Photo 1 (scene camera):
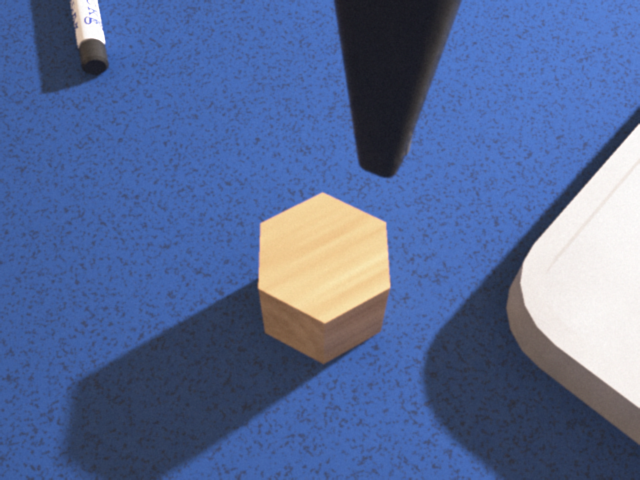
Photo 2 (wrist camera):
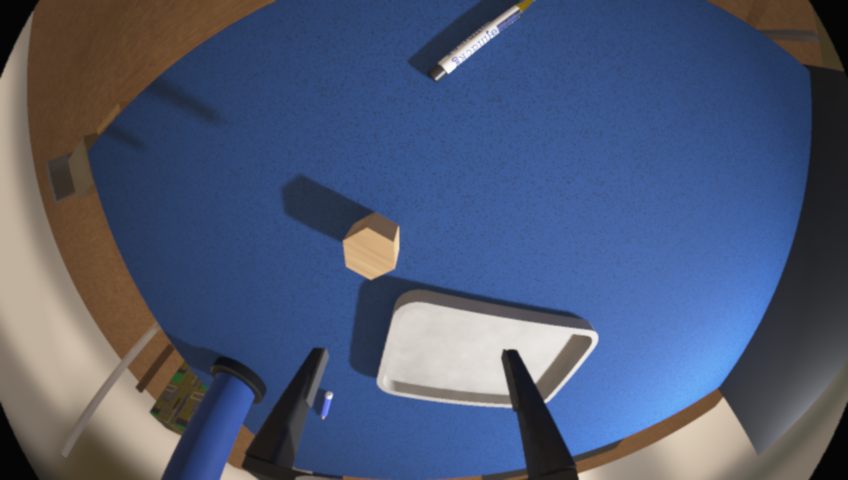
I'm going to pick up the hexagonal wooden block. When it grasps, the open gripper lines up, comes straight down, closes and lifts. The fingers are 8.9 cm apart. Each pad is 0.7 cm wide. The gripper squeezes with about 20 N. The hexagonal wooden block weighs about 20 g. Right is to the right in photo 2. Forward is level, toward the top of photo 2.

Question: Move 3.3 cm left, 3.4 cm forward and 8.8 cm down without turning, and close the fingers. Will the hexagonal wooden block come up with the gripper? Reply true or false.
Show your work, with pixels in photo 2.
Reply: Open fingertips: (314, 225) and (435, 223)
Their height above the table: 1.7 cm
Way in: clear.
The fingers overlap it by 1.4 cm from their tips.
They only catch its edge, so the first finger pushes it aside.
Answer: false

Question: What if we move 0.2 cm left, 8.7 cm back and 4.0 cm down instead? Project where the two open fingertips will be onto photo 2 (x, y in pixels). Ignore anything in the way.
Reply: (361, 386) and (470, 387)

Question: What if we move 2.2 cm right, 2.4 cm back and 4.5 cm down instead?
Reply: (384, 329) and (514, 326)

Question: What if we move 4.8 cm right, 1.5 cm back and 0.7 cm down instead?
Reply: (420, 365) and (571, 354)

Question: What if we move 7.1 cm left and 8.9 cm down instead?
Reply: (281, 263) and (384, 264)

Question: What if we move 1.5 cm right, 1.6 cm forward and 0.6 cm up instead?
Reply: (347, 341) and (541, 337)

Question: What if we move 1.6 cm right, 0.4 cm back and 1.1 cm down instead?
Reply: (363, 343) and (525, 340)

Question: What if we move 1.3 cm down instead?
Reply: (334, 334) and (497, 335)

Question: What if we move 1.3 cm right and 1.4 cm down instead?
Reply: (356, 335) and (519, 333)
